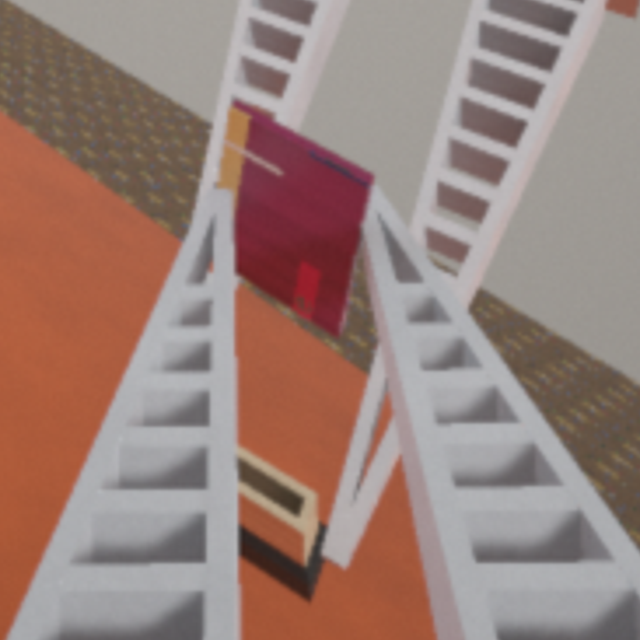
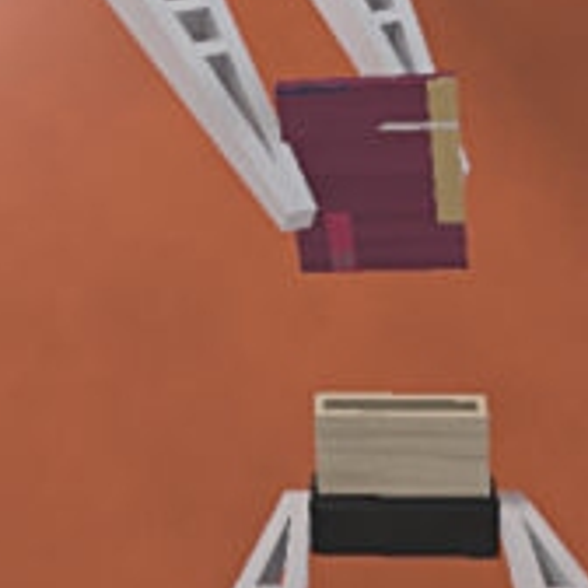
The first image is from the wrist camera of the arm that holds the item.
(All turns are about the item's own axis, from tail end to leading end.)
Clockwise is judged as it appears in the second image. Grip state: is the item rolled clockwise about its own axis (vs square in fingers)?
yes

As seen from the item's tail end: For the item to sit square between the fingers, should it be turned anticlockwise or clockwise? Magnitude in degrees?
29° anticlockwise

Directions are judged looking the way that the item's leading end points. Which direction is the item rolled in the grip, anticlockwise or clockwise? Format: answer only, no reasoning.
clockwise

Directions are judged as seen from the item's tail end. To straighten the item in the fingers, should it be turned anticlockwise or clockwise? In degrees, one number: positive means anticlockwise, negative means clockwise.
29

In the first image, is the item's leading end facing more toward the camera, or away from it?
away
